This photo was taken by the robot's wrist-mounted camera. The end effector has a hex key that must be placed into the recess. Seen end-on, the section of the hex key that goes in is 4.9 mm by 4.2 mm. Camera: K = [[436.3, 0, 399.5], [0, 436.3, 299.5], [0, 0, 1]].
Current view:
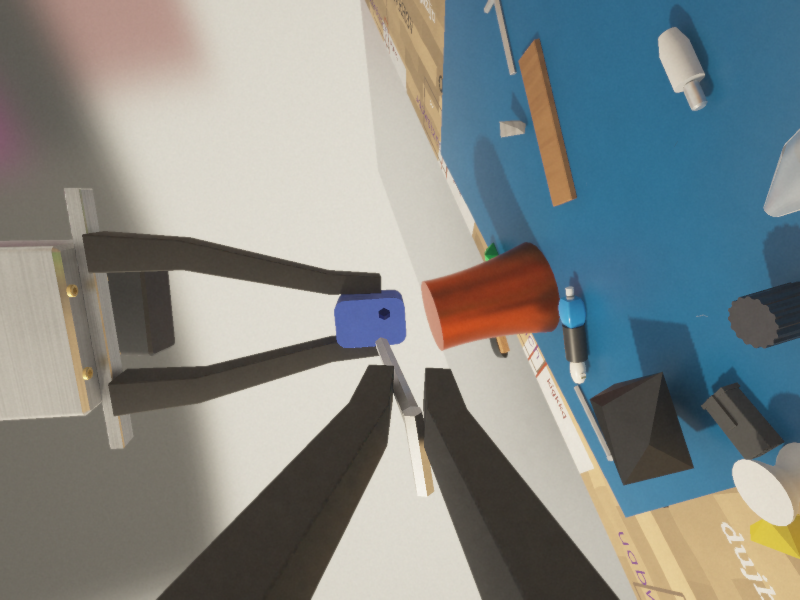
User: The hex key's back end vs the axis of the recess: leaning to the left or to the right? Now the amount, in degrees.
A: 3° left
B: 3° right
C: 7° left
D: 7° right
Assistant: D
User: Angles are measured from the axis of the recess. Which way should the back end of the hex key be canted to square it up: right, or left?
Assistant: It should be canted left.
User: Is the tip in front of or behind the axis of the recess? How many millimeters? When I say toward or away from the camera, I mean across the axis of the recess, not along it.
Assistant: Behind, 3 mm
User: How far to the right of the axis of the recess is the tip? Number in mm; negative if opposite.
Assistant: -2
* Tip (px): (381, 343)
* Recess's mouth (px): (384, 313)
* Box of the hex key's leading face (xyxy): [375, 337, 387, 349]
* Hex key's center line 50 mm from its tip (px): (409, 409)
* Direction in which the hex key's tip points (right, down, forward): [-0.18, -0.23, 0.96]
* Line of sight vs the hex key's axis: 21°
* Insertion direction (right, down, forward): [-0.05, -0.24, 0.97]
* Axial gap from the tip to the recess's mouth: 27 mm
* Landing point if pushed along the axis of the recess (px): (380, 321)
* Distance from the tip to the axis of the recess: 4 mm
